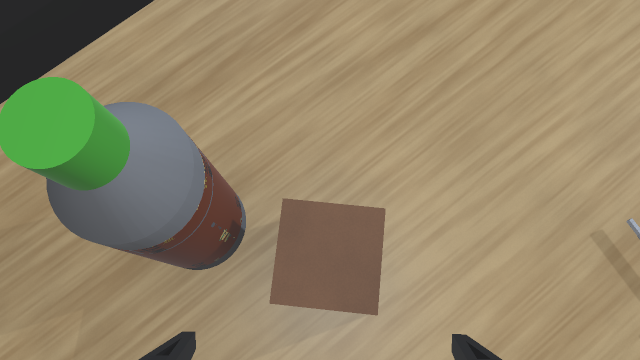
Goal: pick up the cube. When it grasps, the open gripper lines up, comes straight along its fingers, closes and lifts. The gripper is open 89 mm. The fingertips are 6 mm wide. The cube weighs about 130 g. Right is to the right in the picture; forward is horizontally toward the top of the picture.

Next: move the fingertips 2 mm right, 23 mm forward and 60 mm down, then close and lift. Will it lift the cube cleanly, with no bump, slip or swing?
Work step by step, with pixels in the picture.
Open fingertips: [236, 281] and [423, 283]
Their height above the table: 60 mm
Way in: clear.
Between the pads: nothing. They close 6 mm short of it.
Answer: No.
